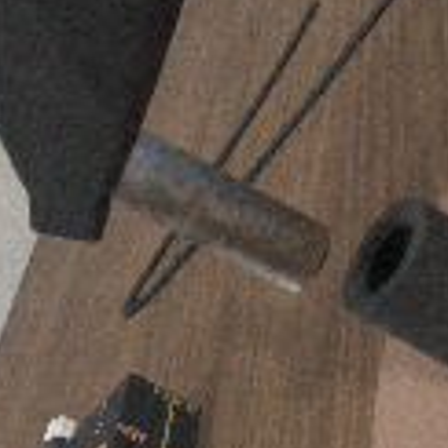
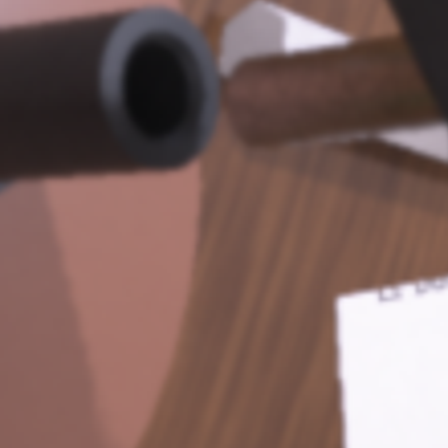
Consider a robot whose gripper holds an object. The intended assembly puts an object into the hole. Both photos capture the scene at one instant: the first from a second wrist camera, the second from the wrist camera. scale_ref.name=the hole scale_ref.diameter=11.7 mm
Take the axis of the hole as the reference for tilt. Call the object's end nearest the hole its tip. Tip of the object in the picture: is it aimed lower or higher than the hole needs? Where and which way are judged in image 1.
higher
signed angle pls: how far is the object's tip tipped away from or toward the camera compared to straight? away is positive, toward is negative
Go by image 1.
+2.0°
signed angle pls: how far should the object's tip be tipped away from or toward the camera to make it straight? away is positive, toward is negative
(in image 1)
-2.0°
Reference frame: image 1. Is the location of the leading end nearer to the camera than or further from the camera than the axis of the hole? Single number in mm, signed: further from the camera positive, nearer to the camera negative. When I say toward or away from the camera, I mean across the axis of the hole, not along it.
2.9
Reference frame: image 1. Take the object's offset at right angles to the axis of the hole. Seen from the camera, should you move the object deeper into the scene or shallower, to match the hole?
Shallower
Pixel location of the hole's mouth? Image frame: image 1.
(382, 254)
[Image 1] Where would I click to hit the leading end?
(310, 259)
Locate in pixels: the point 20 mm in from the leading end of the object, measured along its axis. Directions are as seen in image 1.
(196, 200)
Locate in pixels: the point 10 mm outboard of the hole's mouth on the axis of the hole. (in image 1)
(327, 222)
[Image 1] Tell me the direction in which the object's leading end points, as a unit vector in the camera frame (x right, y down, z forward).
[0.87, 0.45, 0.18]
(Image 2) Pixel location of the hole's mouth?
(164, 88)
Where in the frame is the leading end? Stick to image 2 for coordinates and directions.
(252, 103)
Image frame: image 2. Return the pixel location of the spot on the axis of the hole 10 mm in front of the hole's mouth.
(227, 82)
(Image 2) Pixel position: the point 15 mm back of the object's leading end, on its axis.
(353, 90)
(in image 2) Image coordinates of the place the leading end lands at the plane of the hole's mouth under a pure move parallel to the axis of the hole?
(201, 108)
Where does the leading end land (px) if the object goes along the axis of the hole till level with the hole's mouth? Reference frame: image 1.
(355, 285)
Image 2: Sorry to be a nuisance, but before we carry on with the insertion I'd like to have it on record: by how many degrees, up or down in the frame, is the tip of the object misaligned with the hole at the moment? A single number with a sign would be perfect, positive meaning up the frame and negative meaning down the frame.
-2.0°
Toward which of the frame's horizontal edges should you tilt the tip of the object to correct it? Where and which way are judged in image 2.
Toward the top edge
